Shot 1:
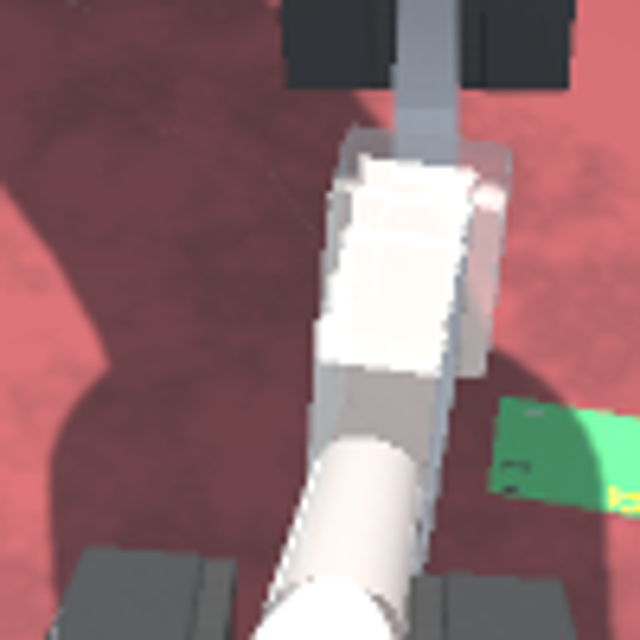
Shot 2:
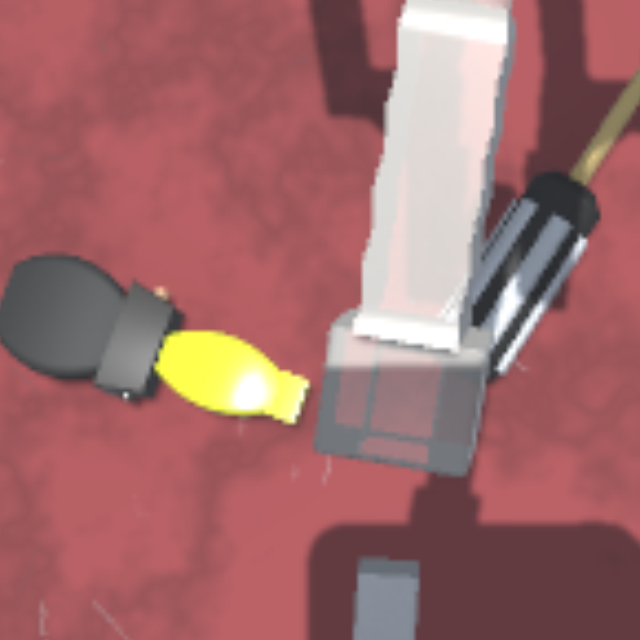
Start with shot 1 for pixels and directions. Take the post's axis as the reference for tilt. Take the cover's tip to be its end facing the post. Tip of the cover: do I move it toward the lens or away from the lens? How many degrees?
Toward the lens, 4°
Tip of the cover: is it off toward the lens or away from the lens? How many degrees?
Away from the lens, 4°
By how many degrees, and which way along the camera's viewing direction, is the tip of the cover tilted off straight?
4° away from the camera
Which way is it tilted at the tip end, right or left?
right
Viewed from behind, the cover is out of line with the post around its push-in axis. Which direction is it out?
Clockwise
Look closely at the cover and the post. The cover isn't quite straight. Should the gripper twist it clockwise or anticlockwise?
anticlockwise
